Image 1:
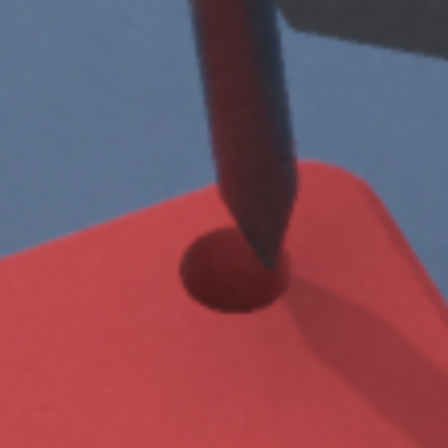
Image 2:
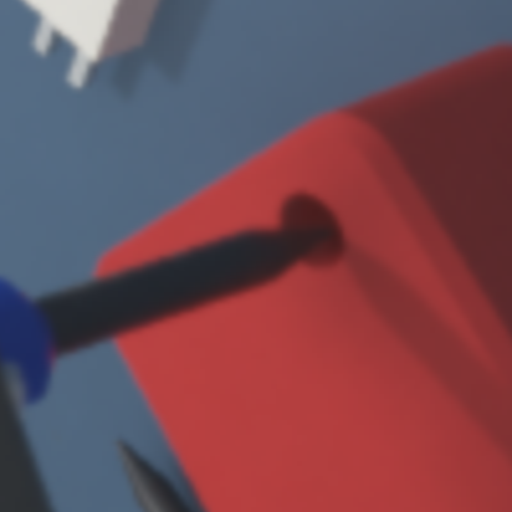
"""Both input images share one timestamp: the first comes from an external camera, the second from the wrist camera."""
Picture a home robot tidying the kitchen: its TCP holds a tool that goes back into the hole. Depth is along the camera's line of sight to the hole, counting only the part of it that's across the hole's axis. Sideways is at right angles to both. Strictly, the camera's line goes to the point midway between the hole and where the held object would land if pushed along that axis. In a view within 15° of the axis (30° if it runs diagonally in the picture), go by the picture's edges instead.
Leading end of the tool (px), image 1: (270, 266)
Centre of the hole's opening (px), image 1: (236, 269)
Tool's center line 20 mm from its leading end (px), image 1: (243, 80)
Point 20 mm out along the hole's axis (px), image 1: (236, 92)
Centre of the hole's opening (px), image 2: (310, 231)
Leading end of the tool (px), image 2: (328, 232)
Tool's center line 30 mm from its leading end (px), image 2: (89, 313)
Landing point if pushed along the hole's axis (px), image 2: (330, 231)
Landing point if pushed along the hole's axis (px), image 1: (270, 268)

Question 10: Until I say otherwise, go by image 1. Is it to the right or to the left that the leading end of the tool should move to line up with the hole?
Left

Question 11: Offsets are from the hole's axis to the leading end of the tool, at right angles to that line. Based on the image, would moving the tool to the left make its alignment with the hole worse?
No

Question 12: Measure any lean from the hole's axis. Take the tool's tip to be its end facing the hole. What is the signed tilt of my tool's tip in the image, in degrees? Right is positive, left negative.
6.0°

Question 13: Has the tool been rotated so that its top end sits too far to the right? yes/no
no

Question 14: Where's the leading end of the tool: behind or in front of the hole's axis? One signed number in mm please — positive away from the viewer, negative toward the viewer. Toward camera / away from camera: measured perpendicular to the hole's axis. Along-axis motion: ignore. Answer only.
0

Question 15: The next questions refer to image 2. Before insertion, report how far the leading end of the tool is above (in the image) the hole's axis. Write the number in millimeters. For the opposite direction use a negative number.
-1

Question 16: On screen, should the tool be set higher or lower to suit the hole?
higher

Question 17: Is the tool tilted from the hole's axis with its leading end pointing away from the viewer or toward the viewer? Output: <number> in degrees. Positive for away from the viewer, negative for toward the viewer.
-4.6

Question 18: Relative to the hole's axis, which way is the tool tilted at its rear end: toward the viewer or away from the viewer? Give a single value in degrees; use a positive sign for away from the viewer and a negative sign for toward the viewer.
+4.6
